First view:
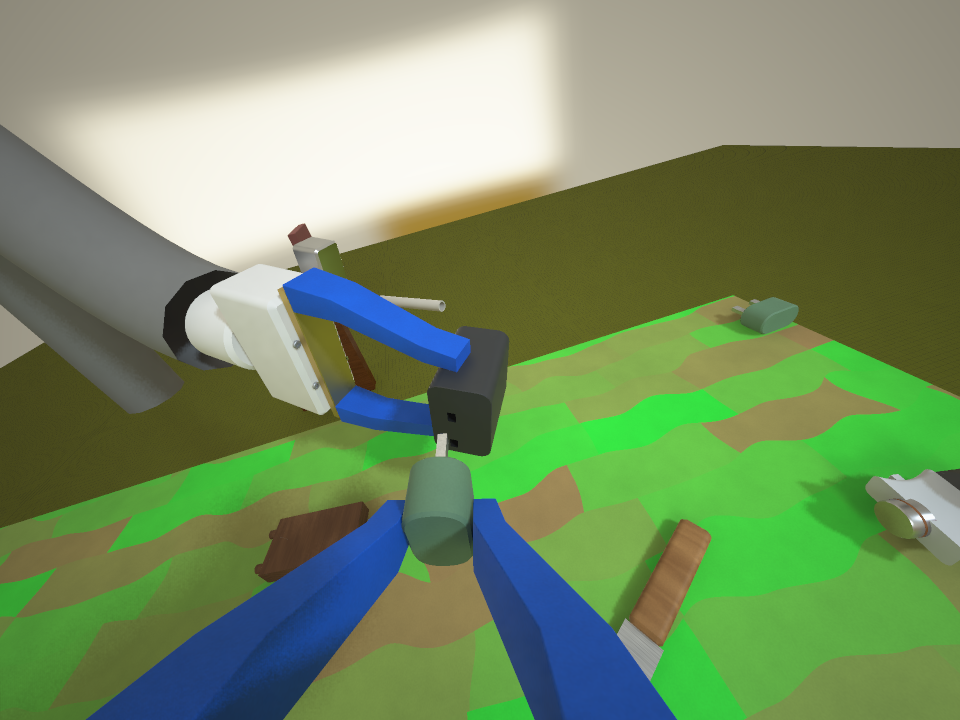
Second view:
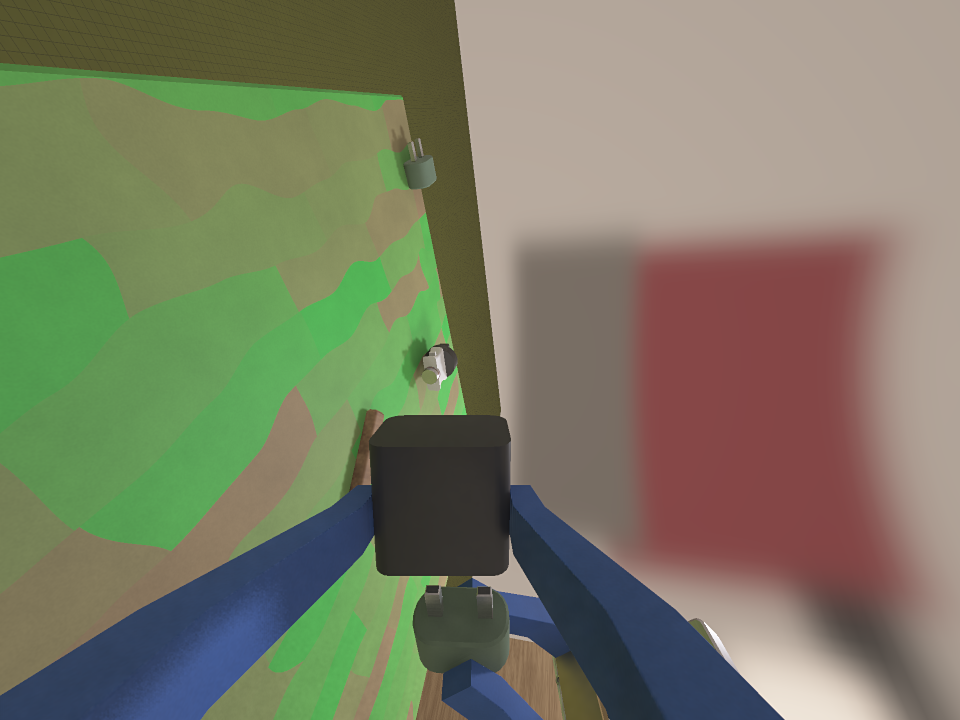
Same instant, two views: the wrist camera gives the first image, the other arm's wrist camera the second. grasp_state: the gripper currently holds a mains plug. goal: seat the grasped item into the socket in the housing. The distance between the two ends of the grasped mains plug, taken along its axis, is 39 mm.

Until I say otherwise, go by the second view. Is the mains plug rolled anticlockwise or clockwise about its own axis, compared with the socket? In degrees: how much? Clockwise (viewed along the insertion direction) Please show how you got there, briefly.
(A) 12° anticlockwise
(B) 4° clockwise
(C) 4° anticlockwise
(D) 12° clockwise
Across its leading end, its midline runs from (425, 588) to (491, 590)
Matched to the socket, that would run from (424, 591) to (491, 588)
So it's rolled about 4° anticlockwise
=> C
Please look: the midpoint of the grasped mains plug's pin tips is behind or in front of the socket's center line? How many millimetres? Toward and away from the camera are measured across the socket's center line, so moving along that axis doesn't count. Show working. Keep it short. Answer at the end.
The second view: leading end at (458, 589), socket at (427, 553)
The first view: leading end at (446, 452), socket at (452, 431)
Let g be the gap along the axis, d the offset away from the second view's camera, and s the offset to the right in the second view
s ≈ 12.1 mm
In the second view it looks 14.8 mm out along the axis: 0.77 g - 0.64 d + 0.03 s = 14.8
In the first view it looks 0.7 mm across the axis (right is positive): 0.99 d - 0.14 s = 0.7
Solving: g = 20.8 mm, d = 2.4 mm
=> 2.4 mm behind
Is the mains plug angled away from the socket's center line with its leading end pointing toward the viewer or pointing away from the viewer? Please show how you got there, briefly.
Leading end at (458, 589)
30 mm back along its center line: (462, 631)
If it were straight, that would be at (458, 649)
The difference has a component of 15.8 px away from the viewer
At about 2.23 px/mm, that's 15.8 / 2.23 = 7.1 mm
Its back end leans asin(7.1 / 30) = 14° that way, so its leading end points toward the viewer
=> toward
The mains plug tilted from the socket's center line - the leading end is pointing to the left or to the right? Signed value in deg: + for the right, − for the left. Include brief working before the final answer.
Leading end at (458, 589)
30 mm back along its center line: (462, 631)
If it were straight, that would be at (458, 649)
The difference has a component of 5.0 px to the right
At about 2.25 px/mm, that's 5.0 / 2.25 = 2.2 mm
Its back end leans asin(2.2 / 30) = 4° that way, so its leading end points to the left
=> -4
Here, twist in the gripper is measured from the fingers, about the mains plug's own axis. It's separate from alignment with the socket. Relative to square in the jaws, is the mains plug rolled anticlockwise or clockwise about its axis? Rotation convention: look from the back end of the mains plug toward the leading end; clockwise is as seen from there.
anticlockwise
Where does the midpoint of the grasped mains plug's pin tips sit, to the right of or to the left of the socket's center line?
right
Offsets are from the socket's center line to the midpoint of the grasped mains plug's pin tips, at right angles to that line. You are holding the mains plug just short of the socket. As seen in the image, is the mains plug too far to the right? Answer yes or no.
Yes
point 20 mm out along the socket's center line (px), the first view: (441, 463)
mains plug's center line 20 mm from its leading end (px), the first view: (443, 493)
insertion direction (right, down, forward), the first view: [0.23, -0.64, 0.74]
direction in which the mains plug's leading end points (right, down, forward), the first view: [-0.01, -0.62, 0.79]
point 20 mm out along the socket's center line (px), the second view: (429, 596)
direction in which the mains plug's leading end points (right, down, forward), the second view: [-0.04, -0.92, -0.40]
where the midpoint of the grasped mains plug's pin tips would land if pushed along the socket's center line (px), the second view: (457, 546)
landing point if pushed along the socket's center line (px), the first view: (459, 418)
